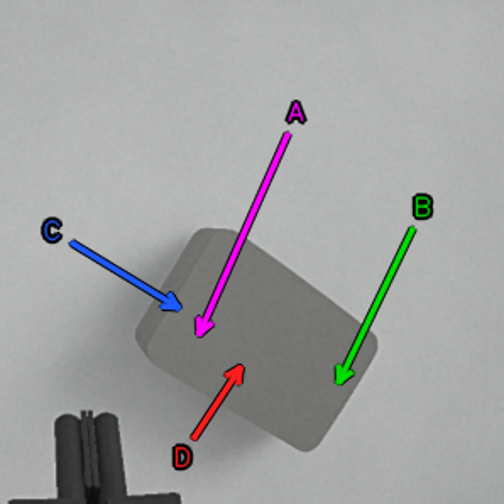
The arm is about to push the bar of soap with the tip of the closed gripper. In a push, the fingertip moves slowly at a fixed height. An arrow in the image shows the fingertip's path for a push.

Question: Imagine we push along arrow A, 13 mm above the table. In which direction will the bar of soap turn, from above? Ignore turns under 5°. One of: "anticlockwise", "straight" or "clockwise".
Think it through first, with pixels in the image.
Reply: The push goes from [287, 134] to [199, 333].
In the image, it goes mostly down.
The center of mass is at [260, 341].
The push's line passes left of the center of mass.
Pushing down, left of the center of mass, turns it counterclockwise.
Answer: anticlockwise
